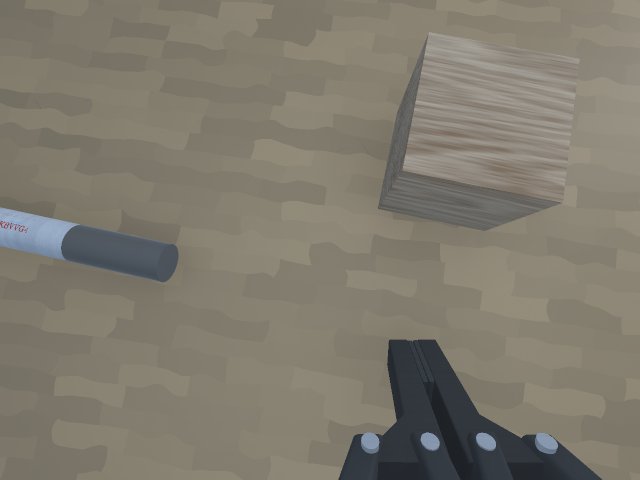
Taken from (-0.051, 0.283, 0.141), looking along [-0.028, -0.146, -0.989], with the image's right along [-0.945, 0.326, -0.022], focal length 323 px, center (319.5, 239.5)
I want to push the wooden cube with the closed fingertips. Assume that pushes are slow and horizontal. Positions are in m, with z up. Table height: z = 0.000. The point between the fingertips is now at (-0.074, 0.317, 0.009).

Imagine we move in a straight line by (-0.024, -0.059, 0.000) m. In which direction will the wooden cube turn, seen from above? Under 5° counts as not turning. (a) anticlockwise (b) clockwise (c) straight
b
